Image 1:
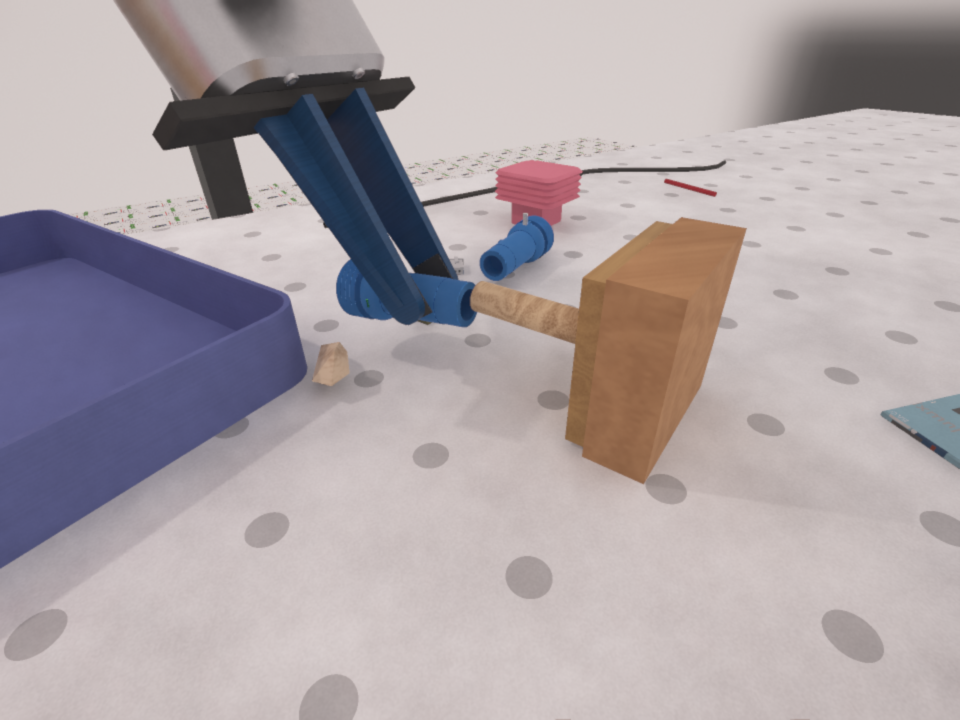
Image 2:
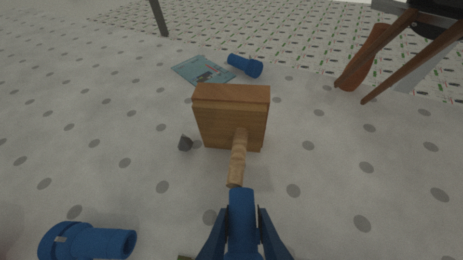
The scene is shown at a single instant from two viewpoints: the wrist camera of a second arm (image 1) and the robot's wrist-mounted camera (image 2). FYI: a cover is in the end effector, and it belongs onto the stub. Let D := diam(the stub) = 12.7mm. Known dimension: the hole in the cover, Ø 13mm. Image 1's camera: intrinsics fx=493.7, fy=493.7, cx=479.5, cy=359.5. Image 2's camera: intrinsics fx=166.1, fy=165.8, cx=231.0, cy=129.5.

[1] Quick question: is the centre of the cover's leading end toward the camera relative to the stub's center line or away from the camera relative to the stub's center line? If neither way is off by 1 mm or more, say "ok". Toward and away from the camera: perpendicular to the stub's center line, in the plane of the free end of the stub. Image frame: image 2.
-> Away
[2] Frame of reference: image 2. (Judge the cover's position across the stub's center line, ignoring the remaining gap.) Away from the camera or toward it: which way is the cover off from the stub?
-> away
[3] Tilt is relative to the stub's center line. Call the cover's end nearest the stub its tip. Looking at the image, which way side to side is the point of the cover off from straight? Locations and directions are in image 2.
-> Left
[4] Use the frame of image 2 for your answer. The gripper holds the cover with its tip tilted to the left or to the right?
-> The tip is tilted to the left.
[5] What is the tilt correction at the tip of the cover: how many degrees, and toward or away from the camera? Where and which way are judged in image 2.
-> 4° away from the camera
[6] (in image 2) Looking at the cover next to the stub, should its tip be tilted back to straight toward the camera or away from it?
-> Its tip should be tilted back away from the camera.
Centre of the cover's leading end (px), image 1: (468, 305)
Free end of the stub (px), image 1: (479, 296)
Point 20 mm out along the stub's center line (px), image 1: (441, 284)
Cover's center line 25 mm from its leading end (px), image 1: (417, 296)
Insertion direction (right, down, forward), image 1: [0.81, 0.31, -0.49]
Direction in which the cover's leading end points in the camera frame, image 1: [0.88, 0.19, -0.44]
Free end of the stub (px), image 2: (234, 186)
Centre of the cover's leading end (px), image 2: (241, 190)
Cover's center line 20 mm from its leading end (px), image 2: (242, 220)
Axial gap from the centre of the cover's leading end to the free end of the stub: 0.0014 m
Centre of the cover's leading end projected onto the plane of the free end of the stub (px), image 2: (241, 188)
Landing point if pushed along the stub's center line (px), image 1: (471, 305)
